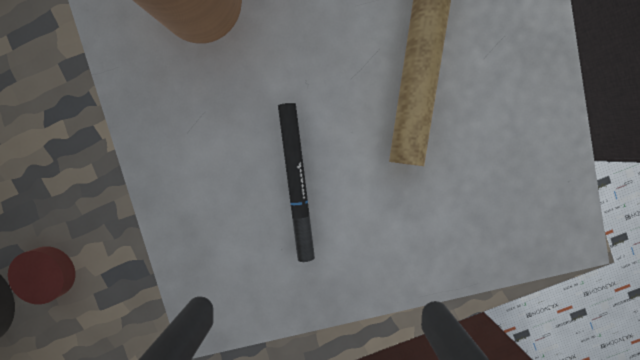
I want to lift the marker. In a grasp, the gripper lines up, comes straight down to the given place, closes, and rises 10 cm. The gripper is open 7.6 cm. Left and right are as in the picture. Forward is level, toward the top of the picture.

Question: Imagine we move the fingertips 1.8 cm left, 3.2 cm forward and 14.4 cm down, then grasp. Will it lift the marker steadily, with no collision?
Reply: No.

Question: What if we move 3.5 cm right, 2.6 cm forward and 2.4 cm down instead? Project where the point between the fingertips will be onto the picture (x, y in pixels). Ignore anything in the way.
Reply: (395, 229)

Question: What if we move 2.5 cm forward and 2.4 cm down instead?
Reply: (318, 229)

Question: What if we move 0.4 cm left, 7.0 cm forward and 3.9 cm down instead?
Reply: (309, 131)

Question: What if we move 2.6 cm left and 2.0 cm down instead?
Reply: (259, 288)

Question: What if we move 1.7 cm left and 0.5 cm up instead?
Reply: (270, 322)
